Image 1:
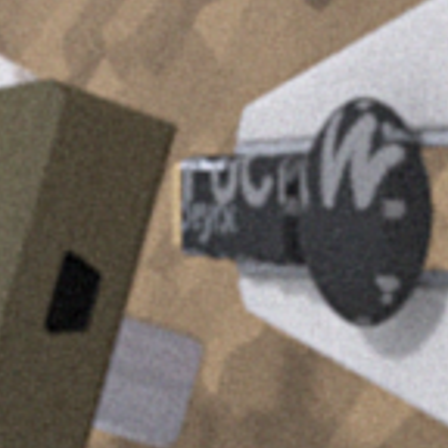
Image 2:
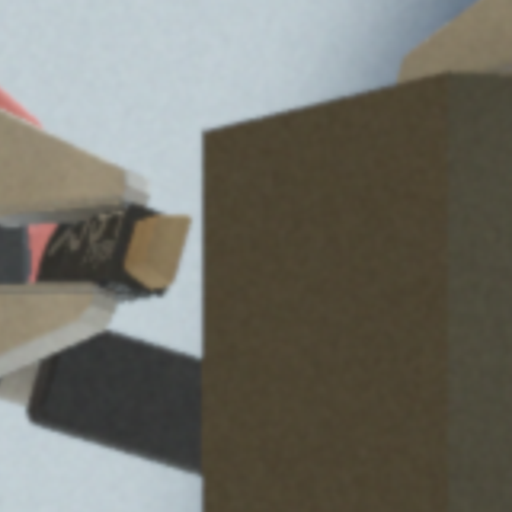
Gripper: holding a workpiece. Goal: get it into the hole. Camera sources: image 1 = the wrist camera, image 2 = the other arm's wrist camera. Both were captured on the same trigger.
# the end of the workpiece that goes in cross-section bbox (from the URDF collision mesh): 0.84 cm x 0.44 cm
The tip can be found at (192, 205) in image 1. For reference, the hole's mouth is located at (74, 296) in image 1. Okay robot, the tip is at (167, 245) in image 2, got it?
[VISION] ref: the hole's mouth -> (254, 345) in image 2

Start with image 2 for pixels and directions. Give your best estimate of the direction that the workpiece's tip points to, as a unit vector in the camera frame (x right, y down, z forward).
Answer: [0.25, -0.05, -0.97]

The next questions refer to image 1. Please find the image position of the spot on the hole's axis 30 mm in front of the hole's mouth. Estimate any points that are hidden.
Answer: (218, 314)

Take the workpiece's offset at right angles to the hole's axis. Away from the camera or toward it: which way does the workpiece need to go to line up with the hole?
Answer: toward

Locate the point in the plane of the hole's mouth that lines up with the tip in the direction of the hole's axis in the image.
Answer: (123, 205)

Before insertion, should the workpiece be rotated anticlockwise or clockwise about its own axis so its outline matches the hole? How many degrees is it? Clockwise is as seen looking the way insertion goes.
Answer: 18° clockwise

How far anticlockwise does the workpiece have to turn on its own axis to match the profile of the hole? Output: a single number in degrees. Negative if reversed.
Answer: -18

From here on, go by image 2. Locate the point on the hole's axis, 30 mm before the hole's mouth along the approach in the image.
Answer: (129, 343)

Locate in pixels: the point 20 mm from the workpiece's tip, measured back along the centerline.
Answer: (105, 260)

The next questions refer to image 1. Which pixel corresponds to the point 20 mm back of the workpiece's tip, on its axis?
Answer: (287, 209)

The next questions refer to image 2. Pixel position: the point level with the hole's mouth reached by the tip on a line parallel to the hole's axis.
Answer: (233, 237)

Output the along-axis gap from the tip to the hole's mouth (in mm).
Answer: 15

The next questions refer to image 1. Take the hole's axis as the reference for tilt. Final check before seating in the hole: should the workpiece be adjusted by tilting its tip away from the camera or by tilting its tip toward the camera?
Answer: It should be adjusted by tilting its tip 5° toward the camera.

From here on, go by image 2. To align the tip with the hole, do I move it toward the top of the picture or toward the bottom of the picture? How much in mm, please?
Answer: 11 mm down
